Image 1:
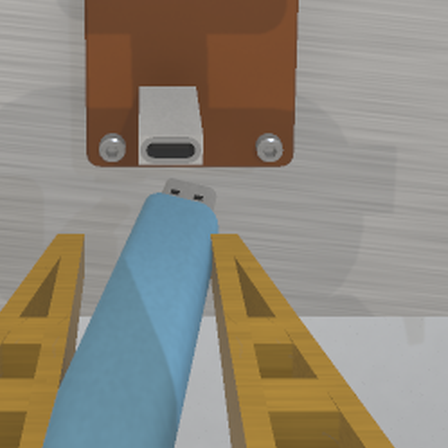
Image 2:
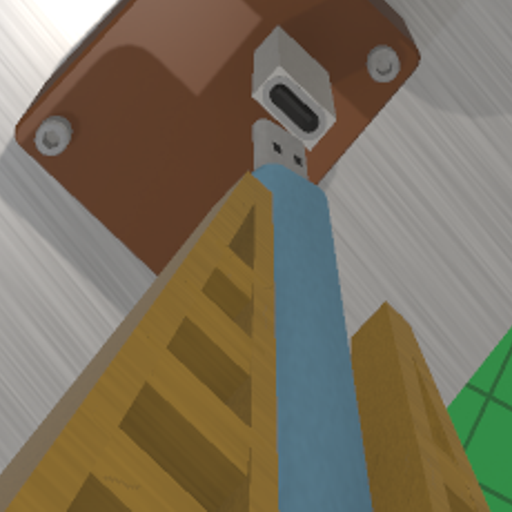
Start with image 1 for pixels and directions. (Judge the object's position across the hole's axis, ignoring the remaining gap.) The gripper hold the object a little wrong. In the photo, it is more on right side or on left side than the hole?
Right side
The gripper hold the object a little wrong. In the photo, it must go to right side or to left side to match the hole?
Left side
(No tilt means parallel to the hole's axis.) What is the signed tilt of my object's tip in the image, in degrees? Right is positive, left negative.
16.2°
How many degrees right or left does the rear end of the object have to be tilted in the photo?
16.2° right.
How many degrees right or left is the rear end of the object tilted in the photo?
16.2° left.
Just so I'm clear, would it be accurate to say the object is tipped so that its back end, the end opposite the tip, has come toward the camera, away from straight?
Yes
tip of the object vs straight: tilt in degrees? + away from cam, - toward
+14.4°
